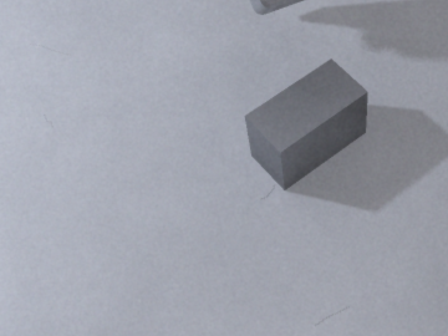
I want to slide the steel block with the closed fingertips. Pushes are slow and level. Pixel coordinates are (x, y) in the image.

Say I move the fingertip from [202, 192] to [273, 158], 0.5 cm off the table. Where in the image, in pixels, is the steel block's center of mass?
[308, 124]

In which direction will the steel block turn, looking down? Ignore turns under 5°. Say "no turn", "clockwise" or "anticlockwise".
no turn
